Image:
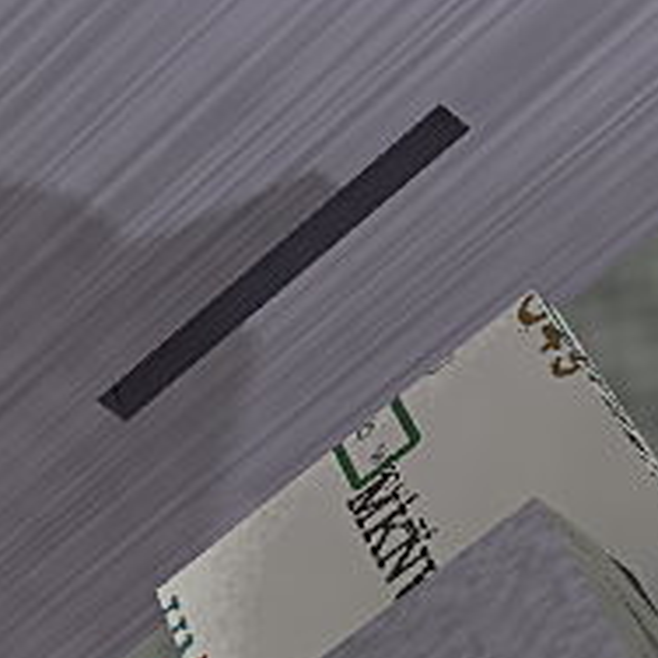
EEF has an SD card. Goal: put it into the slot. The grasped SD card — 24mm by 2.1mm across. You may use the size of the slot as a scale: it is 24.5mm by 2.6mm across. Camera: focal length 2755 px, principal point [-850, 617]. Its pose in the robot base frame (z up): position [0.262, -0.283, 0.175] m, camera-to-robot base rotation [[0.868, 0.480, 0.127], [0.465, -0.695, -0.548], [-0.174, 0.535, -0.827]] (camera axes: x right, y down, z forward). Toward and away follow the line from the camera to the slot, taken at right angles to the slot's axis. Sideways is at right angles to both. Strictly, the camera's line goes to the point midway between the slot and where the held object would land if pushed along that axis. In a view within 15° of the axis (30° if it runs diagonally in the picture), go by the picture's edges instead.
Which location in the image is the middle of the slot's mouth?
[276, 270]
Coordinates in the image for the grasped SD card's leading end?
[347, 454]
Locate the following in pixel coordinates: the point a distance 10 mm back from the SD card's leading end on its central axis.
[407, 571]
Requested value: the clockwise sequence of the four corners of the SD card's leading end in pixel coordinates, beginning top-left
[155, 588], [529, 287], [556, 309], [181, 607]
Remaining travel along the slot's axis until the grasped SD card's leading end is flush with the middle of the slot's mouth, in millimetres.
17.0 mm
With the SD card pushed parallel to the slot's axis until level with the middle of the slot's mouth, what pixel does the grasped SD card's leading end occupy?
[260, 284]
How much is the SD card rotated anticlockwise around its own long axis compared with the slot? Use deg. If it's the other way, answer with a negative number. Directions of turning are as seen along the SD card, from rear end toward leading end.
0
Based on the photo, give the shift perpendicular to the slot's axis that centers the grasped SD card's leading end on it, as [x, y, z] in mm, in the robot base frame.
[0.1, 1.1, 0.0]
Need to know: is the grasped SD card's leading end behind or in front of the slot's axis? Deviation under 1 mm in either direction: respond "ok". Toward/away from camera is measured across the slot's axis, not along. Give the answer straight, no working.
ok
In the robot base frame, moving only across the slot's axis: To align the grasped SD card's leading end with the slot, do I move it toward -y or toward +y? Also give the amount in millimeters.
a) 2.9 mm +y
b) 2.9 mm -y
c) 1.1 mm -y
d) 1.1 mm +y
d
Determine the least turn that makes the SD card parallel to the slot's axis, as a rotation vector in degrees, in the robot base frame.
[0, 0, 0]
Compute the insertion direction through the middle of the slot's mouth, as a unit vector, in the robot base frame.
[-0.16, 0.02, -0.99]
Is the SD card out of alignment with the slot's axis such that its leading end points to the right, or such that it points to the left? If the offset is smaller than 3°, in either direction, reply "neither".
neither
